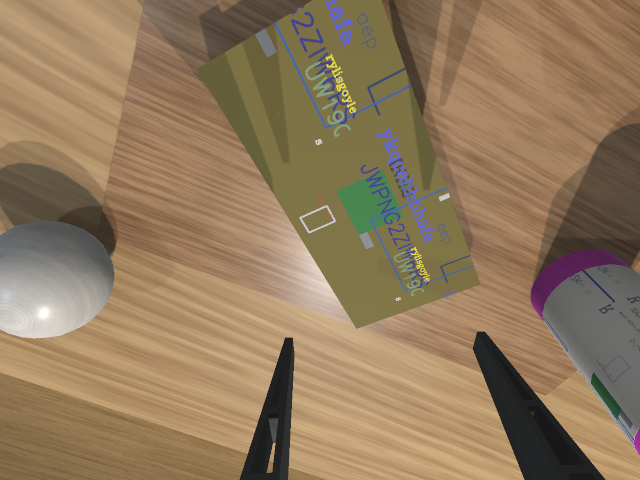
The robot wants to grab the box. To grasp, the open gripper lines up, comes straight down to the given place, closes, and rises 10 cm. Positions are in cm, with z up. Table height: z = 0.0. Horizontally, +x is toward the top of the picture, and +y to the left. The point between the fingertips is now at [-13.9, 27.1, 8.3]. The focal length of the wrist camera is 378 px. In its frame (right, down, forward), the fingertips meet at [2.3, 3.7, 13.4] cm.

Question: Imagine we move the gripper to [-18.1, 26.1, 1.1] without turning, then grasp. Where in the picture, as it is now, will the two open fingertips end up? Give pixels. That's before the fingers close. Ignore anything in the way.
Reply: [320, 301] and [431, 298]

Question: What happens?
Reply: It slips out as the fingers close.
